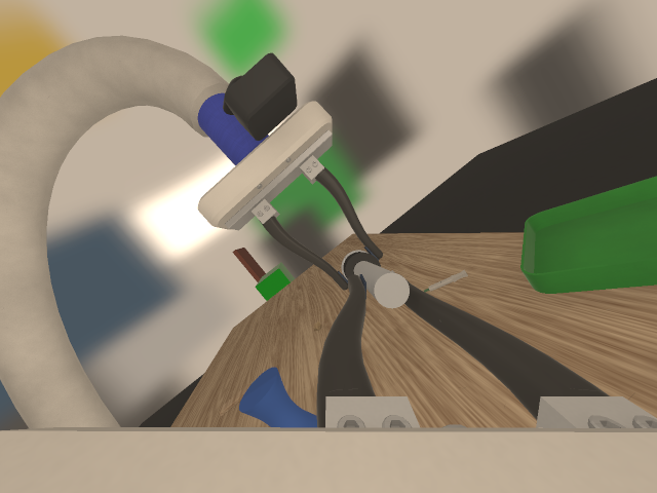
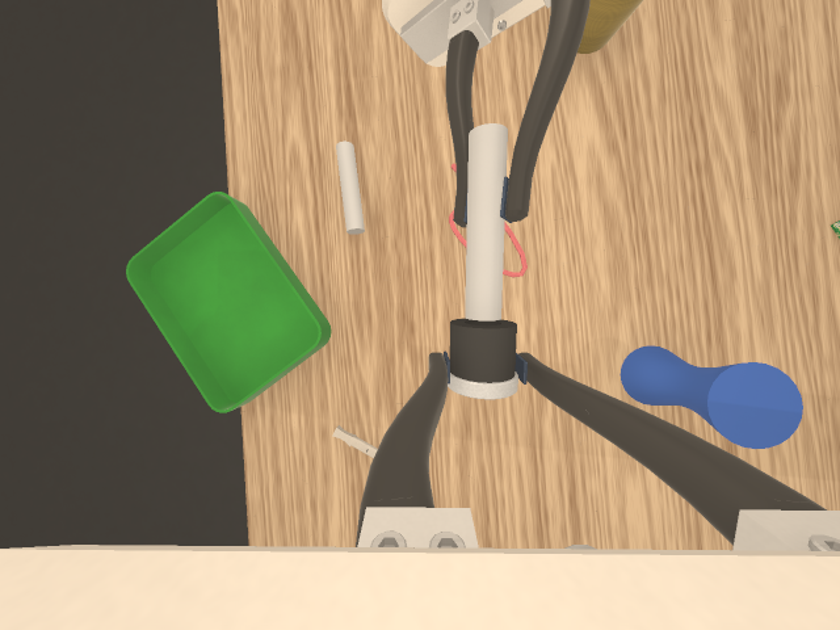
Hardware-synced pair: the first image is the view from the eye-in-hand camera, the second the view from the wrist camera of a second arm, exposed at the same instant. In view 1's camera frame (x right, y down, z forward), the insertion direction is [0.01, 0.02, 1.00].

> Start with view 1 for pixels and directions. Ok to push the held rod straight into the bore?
Yes. It's lined up and straight, so slide it straight in.
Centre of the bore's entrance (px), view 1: (363, 270)
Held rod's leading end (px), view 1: (363, 270)
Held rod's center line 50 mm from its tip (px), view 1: (376, 280)
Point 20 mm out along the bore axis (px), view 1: (367, 273)
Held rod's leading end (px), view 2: (482, 318)
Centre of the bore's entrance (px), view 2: (482, 322)
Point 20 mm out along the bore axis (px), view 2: (484, 280)
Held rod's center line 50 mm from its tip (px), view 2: (485, 209)
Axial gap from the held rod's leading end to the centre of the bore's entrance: 2.2 mm
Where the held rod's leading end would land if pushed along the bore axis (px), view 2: (482, 322)
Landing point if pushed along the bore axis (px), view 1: (363, 270)
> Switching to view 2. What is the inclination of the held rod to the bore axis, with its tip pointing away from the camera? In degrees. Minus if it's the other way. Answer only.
0
